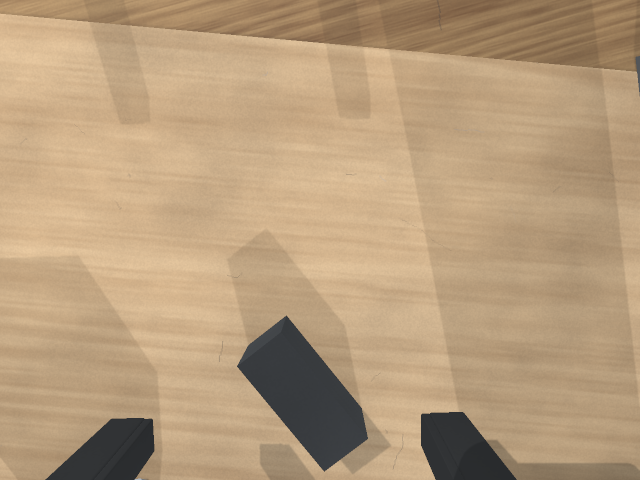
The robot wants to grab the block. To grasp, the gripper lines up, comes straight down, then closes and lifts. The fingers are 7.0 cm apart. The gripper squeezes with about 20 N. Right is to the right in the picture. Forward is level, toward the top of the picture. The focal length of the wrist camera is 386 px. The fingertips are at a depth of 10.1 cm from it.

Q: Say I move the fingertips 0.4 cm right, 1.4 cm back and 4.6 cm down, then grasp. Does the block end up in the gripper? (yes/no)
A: yes
